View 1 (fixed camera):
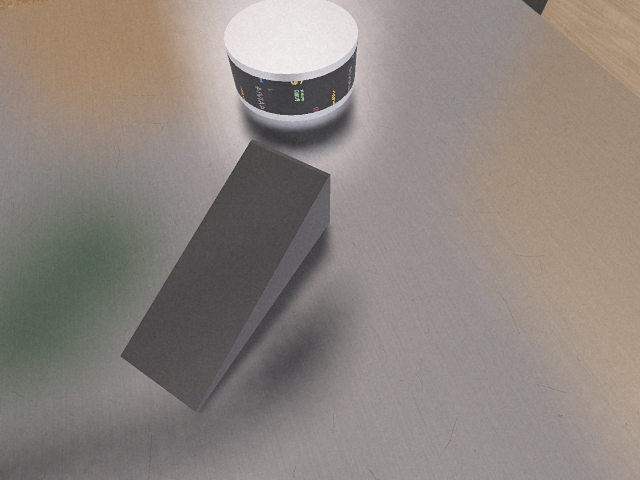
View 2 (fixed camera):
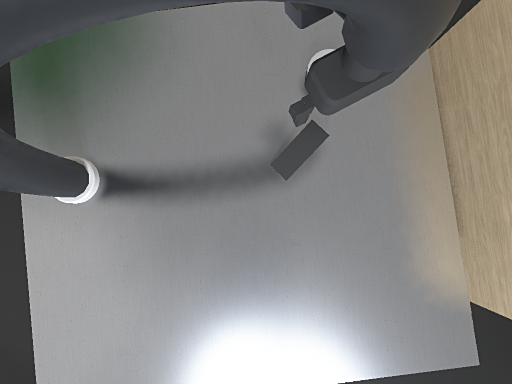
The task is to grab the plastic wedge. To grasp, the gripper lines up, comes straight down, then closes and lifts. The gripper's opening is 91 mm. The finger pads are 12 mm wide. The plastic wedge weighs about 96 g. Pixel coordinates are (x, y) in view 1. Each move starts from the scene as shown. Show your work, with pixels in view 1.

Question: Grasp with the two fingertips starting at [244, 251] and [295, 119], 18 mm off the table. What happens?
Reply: Way in: a finger hits the plastic wedge at [252, 246].
Answer: A finger hits the plastic wedge on the way in.

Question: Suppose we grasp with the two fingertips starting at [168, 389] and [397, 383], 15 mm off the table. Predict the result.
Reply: Way in: clear.
Between the pads: nothing. They close 7 mm short of it.
Answer: The fingers miss it, and close on air.

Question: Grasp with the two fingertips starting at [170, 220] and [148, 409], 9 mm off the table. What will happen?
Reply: Way in: clear.
The fingers overlap it by 7 mm from their tips.
They meet a corner or a slope.
That's too steep for friction to hold.
Answer: It slips out of the fingers as they lift.
